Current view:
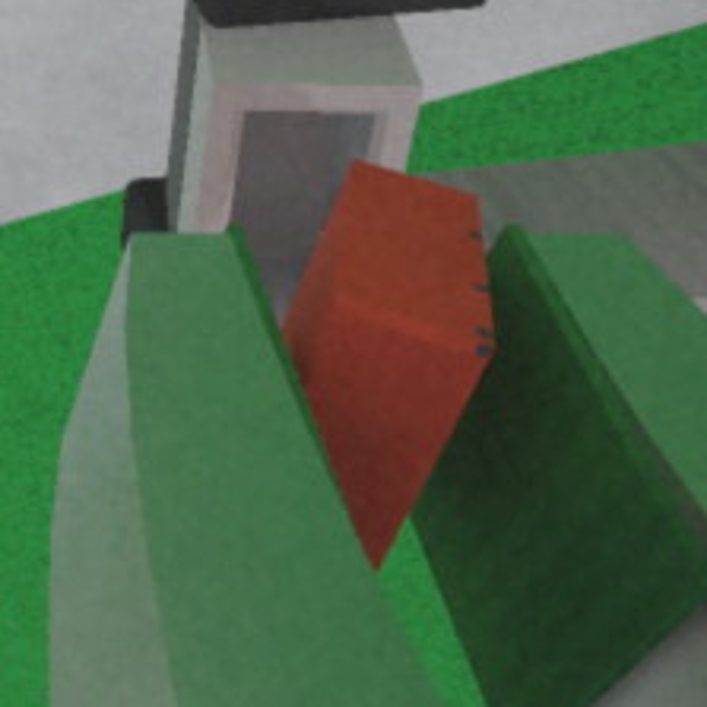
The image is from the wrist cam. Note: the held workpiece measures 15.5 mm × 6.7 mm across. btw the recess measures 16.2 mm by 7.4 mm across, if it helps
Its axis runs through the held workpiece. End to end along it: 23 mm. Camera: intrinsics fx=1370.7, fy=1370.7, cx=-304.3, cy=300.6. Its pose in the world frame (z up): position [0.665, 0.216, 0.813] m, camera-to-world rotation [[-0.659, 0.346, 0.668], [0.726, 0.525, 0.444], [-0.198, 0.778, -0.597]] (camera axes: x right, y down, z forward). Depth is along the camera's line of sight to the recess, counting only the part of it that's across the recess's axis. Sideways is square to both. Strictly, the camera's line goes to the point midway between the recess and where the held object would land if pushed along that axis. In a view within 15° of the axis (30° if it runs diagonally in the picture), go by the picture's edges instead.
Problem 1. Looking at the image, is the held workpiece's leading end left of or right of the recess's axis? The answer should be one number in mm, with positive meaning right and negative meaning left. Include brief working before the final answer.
Leading end at [360, 293], recess at [291, 230]
Gap along the axis ≈ 6.4 mm
Pushed straight in, it lands at [345, 235]
Its miss has a component of 51.3 px right
Scale that way ≈ 17.36 px/mm
Offset = 51.3 / 17.36 = 3.0 mm
Final answer: 3.0
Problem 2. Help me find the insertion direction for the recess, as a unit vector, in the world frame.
[0.17, 0.21, -0.96]
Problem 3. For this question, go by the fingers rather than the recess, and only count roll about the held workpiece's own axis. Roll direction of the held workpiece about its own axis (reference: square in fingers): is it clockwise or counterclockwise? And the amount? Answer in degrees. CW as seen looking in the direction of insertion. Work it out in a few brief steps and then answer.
Across its leading end, its midline runs from [311, 277] to [410, 310]
Square in the fingers, that would run from [309, 285] to [413, 301]
So it's rolled about 11° clockwise
Final answer: clockwise, 11 deg
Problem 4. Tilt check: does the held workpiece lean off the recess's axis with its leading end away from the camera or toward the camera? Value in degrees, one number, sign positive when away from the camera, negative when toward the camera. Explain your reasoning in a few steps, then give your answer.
Leading end at [360, 293]
20 mm back along its center line: [344, 440]
If it were straight, that would be at [424, 532]
The difference has a component of 88.6 px toward the camera
At about 15.64 px/mm, that's 88.6 / 15.64 = 5.7 mm
Its back end leans asin(5.7 / 20) = 17° that way, so its leading end points away from the camera
Final answer: 17
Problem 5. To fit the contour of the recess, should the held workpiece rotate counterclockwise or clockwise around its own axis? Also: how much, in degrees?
counterclockwise, 13 deg
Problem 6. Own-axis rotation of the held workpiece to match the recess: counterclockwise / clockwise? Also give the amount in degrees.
counterclockwise, 13 deg
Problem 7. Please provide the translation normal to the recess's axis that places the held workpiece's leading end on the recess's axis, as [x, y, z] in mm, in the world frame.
[2.4, -2.1, 0.0]
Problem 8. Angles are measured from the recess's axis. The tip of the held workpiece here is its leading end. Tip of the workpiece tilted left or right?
Right
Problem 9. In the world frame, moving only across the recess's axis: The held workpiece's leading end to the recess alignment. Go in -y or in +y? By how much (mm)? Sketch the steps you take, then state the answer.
Move right ≈ -3.0 mm, along [-0.93, 0.35, -0.09]
Move away from the camera ≈ -1.2 mm, along [0.32, 0.91, 0.26]
y: -3.0 × 0.35 + -1.2 × 0.91 = -2.1 mm
Final answer: -y, 2.1 mm
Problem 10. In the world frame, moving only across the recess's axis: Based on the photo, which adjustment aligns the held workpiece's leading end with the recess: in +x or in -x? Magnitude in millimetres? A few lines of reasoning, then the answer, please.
Move right ≈ -3.0 mm, along [-0.93, 0.35, -0.09]
Move away from the camera ≈ -1.2 mm, along [0.32, 0.91, 0.26]
x: -3.0 × -0.93 + -1.2 × 0.32 = 2.4 mm
Final answer: +x, 2.4 mm
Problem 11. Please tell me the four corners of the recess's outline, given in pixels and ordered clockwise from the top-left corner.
[245, 115], [377, 117], [333, 335], [215, 329]
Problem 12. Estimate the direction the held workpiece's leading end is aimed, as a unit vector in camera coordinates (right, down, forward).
[0.44, -0.35, 0.83]
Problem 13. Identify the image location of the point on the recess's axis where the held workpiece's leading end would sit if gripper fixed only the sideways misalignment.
[303, 288]
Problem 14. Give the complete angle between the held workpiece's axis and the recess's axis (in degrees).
18 deg
